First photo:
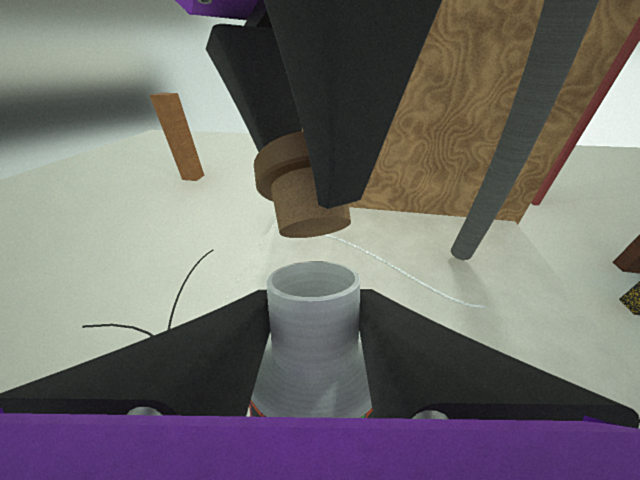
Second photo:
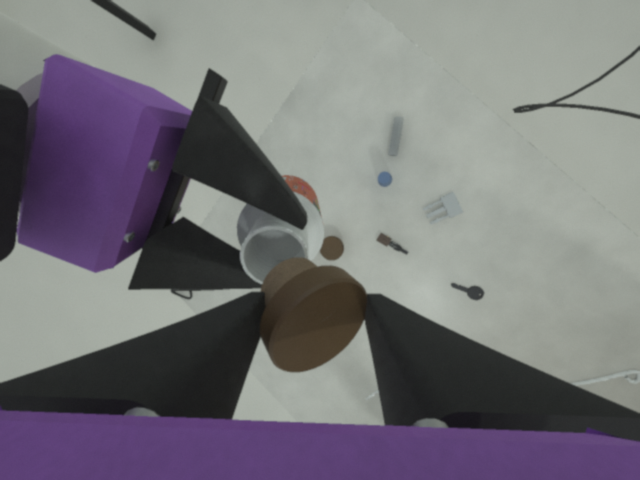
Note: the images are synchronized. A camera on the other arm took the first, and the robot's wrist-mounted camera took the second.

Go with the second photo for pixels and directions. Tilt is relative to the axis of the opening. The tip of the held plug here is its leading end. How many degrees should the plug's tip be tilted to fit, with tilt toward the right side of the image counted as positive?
28.4°

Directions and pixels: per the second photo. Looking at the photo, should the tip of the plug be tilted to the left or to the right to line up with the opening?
To the right.

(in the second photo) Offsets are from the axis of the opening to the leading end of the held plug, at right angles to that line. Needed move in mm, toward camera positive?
3.9 mm

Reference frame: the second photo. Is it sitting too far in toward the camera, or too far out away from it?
Too far out away from it

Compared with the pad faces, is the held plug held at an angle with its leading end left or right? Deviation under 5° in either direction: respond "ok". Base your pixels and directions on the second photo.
left

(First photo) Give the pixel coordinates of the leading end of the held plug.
(315, 228)

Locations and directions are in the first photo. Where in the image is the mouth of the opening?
(313, 276)

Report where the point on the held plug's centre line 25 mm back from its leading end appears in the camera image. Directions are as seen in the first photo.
(306, 170)

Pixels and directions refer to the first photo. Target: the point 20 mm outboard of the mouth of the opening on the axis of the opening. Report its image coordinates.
(311, 222)

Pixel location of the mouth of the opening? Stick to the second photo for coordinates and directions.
(274, 258)

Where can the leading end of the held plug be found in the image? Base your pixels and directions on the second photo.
(291, 285)

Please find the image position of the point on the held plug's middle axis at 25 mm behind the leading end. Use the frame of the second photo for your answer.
(320, 322)

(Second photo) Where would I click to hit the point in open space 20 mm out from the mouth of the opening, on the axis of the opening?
(269, 279)

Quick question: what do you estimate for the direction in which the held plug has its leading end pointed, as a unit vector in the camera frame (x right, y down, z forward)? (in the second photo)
[-0.52, -0.41, 0.75]

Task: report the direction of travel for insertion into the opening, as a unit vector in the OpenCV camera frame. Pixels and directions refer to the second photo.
[-0.06, -0.38, 0.92]

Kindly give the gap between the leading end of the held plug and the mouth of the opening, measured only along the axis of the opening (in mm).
15.5 mm

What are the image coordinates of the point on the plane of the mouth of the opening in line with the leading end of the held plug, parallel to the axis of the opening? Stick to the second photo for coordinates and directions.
(292, 268)

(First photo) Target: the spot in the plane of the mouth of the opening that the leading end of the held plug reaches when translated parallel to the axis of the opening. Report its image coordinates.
(316, 266)

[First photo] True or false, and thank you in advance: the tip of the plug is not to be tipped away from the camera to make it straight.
False
